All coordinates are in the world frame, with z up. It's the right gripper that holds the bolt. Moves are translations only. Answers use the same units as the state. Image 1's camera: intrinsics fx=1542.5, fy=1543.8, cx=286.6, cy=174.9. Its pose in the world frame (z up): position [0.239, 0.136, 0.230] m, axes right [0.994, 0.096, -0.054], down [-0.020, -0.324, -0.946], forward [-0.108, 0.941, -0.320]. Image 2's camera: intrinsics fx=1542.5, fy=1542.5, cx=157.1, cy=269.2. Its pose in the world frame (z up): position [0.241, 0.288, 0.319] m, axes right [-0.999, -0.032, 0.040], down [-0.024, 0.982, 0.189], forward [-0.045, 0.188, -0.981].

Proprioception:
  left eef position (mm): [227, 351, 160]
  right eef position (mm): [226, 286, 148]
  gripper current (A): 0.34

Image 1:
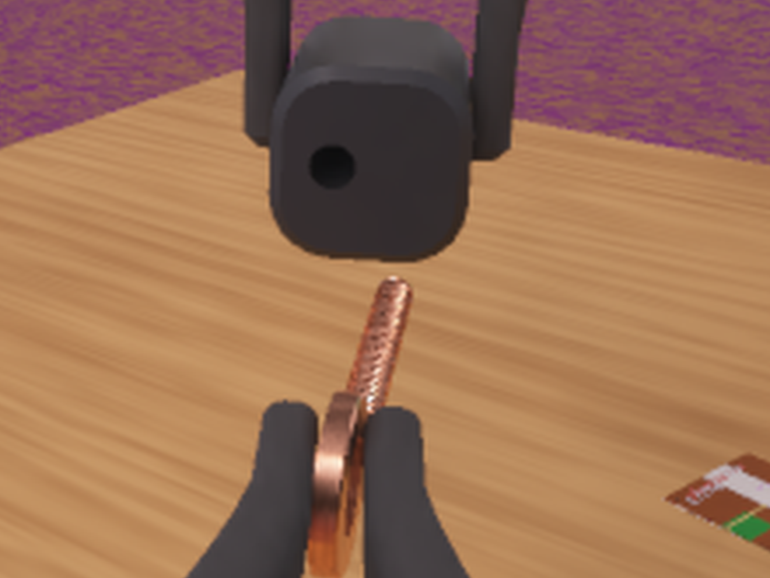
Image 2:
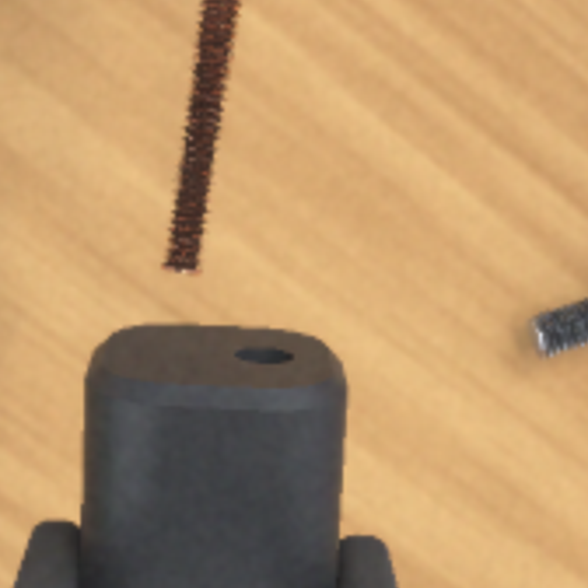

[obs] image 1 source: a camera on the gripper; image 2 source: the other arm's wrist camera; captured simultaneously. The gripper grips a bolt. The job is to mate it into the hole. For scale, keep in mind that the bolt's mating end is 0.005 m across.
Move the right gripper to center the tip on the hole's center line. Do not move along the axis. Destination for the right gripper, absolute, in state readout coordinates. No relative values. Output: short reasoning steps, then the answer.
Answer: Now at [226, 286, 148]
Move by [-8, 0, 16]
x: 226 - 8 = 218
y: 286 + 0 = 286
z: 148 + 16 = 164
Answer: [218, 286, 164]
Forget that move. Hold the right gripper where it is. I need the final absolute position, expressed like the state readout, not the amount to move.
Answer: [226, 286, 148]
